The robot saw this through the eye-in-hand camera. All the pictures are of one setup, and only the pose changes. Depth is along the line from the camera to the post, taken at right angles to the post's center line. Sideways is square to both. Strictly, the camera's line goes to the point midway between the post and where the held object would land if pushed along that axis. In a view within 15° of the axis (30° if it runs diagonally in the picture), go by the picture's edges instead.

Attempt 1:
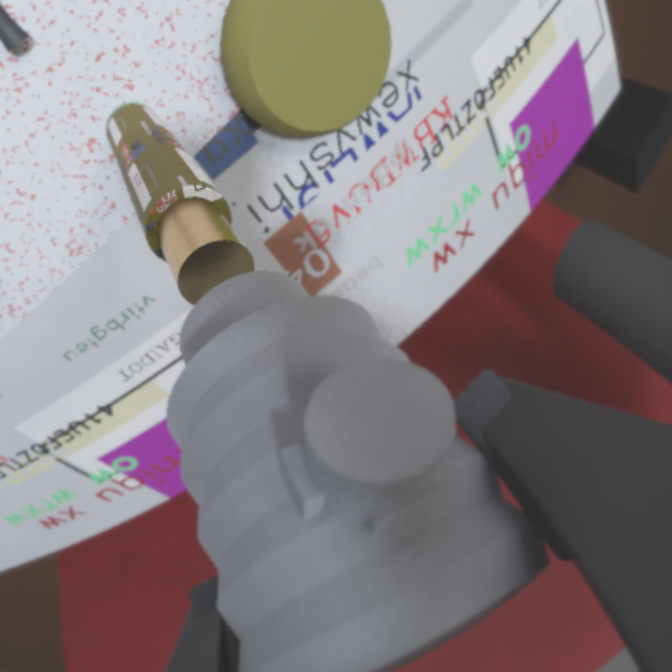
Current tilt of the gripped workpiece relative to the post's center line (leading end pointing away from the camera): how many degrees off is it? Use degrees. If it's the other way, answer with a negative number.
0
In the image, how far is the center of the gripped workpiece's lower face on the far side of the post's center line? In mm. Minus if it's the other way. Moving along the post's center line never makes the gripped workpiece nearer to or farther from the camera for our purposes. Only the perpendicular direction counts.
0.0
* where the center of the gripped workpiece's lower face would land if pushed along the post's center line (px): (216, 275)

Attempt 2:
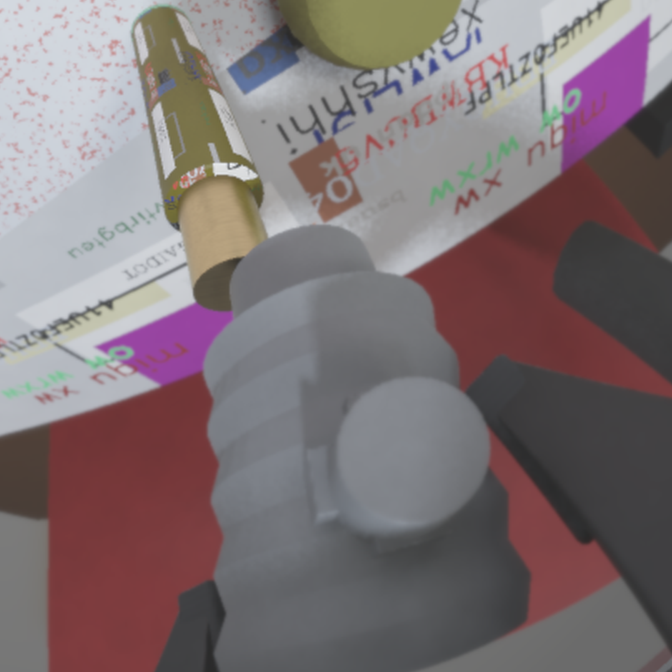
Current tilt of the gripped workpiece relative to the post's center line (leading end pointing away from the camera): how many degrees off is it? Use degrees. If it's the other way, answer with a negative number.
7
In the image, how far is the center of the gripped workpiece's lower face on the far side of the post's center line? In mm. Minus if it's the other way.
-4.1
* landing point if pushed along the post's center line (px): (291, 254)

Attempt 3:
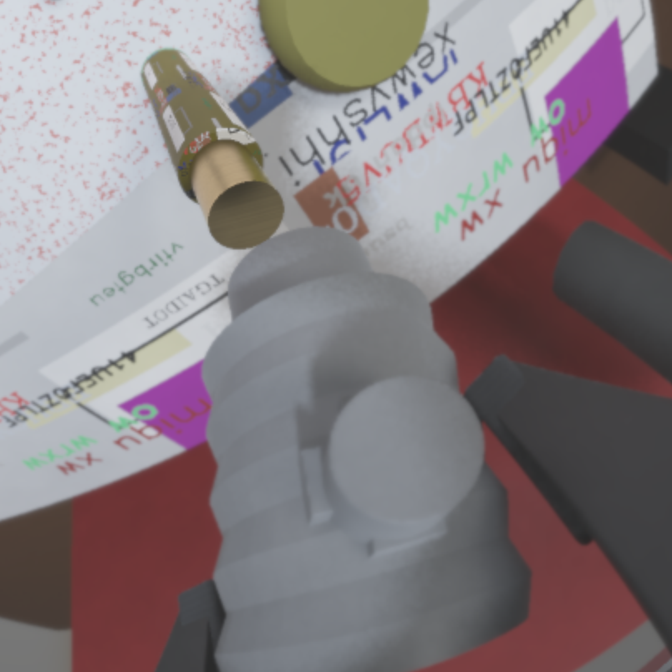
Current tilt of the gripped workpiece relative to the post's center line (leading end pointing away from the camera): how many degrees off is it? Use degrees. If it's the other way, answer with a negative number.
-3
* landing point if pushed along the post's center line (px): (258, 210)

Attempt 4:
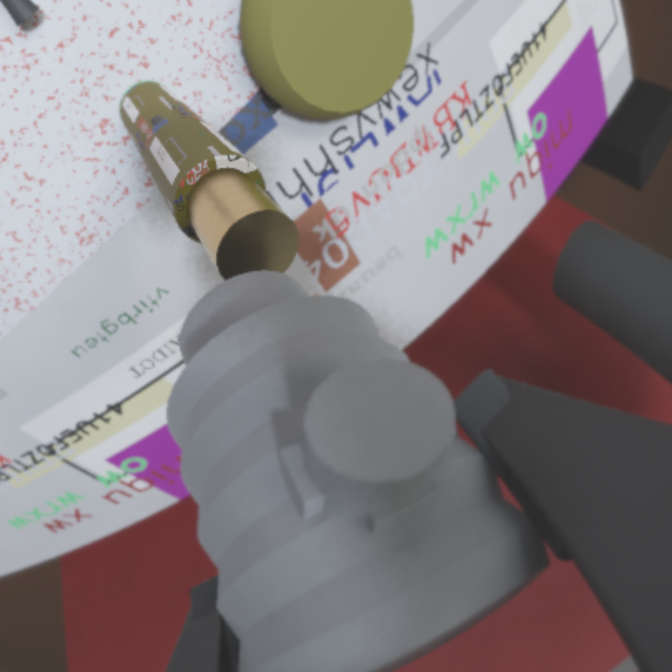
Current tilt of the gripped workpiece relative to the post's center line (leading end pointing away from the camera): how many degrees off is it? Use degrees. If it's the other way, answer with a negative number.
0
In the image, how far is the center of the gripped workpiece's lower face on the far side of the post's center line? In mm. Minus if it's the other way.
6.7
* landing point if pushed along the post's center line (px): (230, 299)

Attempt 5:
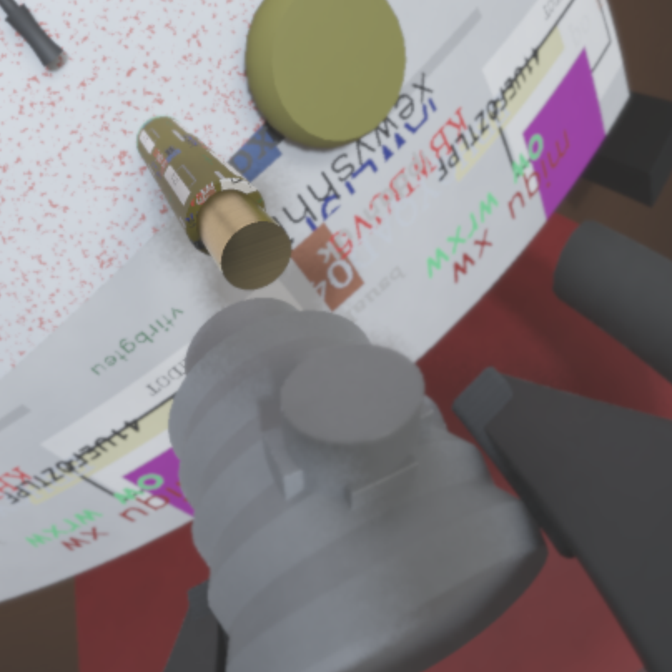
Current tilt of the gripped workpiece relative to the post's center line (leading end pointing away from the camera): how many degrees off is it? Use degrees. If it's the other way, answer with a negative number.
5
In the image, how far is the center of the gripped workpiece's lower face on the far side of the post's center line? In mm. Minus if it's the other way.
3.1
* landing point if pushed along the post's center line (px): (217, 296)

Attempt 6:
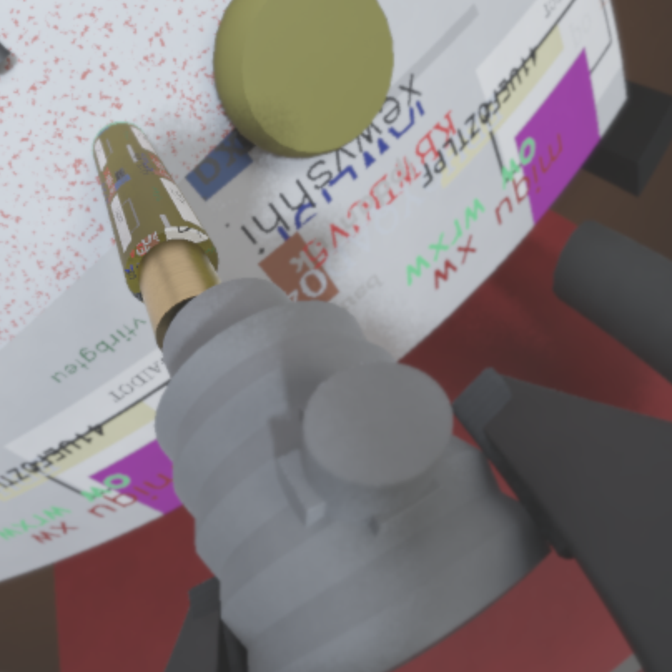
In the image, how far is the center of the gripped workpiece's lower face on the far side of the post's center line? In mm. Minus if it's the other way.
-2.6
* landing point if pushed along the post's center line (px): (216, 311)

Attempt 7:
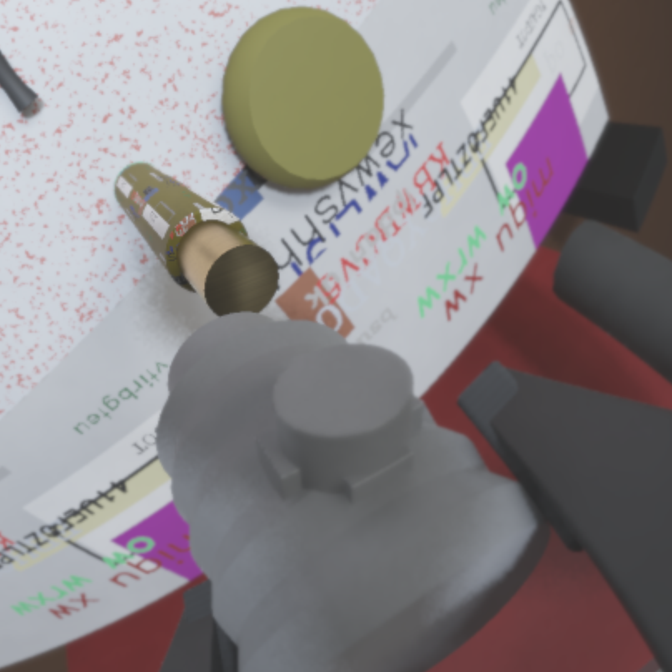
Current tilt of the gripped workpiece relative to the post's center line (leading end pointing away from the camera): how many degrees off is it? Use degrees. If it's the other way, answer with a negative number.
0
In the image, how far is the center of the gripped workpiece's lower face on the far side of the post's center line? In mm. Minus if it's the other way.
5.6
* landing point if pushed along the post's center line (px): (209, 339)

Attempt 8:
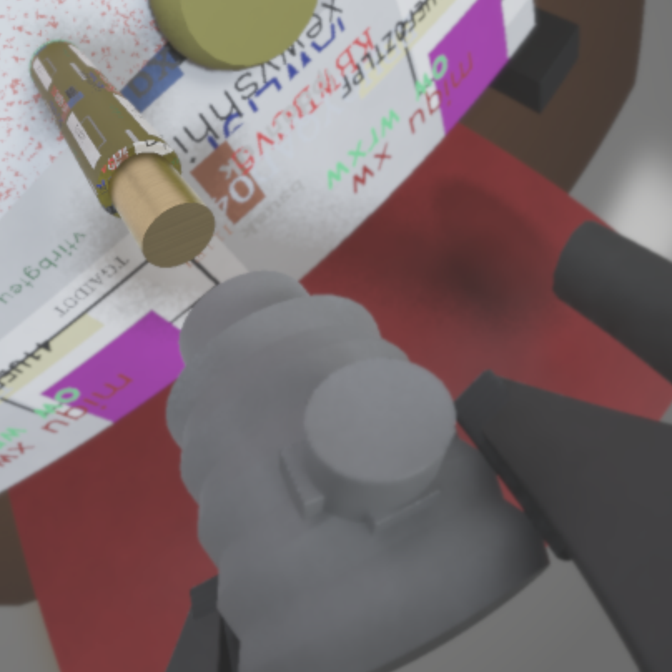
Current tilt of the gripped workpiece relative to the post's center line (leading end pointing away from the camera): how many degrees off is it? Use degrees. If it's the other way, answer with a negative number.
15
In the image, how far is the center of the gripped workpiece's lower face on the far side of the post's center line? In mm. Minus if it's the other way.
3.4
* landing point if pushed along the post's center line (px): (186, 244)
